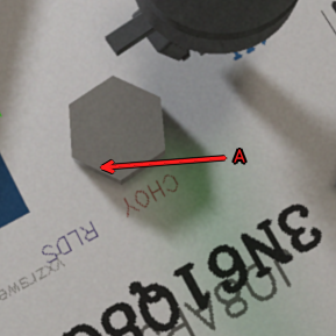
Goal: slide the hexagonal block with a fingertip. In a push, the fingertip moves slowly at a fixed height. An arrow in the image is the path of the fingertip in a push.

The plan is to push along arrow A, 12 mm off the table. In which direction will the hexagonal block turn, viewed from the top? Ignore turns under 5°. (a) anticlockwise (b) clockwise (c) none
b
